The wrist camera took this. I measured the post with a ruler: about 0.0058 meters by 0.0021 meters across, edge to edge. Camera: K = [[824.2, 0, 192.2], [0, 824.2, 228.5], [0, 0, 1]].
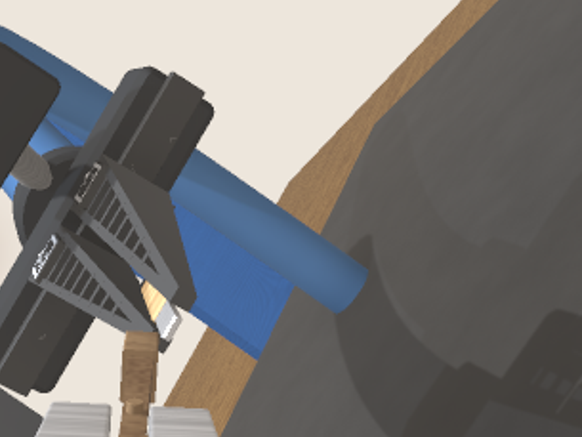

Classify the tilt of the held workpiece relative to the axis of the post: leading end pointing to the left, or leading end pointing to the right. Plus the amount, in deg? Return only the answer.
right, 5°
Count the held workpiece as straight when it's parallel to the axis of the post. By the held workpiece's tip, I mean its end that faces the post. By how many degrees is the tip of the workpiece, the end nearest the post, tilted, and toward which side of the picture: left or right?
5° to the right
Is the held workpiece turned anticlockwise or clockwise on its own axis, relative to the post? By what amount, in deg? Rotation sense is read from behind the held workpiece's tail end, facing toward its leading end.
anticlockwise, 27°
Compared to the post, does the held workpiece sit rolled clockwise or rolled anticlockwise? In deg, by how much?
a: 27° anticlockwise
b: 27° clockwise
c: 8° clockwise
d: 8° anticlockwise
a
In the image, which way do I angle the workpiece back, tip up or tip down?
Tip down
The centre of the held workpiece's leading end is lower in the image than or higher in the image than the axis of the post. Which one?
lower
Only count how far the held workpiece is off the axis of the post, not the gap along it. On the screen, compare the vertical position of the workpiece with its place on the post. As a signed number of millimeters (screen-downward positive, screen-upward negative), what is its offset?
+3 mm
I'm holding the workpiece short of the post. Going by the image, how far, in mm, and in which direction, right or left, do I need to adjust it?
7 mm, right
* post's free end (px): [172, 328]
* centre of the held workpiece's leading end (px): [141, 356]
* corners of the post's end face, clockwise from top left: [175, 316], [182, 320], [169, 341], [162, 337]
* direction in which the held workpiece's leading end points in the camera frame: [-0.03, -0.17, 0.99]
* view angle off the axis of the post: 13°
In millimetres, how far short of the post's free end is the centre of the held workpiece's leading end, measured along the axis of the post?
Hard to tell from nearly end-on: roughly 2 to 21 mm. A side view would help.
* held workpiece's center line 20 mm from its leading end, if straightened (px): [147, 381]
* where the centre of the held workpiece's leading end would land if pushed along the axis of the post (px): [138, 345]
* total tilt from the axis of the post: 7°
